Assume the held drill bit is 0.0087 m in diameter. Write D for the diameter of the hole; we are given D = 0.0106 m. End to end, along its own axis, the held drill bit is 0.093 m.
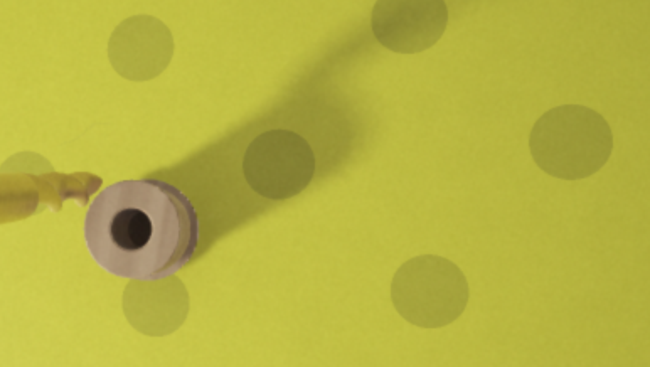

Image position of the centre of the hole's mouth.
(131, 228)

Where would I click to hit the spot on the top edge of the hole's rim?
(131, 207)

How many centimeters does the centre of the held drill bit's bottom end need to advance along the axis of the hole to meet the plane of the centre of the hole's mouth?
Can't tell exactly when looking along the axis: probably 0 to 1.5 cm. A side view would settle it.

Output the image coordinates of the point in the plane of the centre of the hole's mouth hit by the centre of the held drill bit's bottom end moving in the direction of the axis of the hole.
(90, 189)

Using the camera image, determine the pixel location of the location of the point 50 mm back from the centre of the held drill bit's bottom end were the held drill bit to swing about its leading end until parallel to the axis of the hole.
(21, 170)

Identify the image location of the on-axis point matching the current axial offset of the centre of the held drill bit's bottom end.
(129, 228)

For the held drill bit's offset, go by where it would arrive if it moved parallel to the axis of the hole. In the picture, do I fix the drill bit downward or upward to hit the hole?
Fix it downward in the picture.

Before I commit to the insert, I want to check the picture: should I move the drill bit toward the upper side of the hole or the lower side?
Move it toward the lower side in the picture.

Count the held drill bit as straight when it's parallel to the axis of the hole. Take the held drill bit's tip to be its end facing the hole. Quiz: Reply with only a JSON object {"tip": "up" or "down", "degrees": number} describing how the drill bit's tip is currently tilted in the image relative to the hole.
{"tip": "up", "degrees": 5}

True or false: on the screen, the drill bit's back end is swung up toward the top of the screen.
False

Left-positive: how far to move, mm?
-10 mm

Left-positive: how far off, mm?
10 mm

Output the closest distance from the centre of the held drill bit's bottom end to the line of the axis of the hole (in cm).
1.5 cm
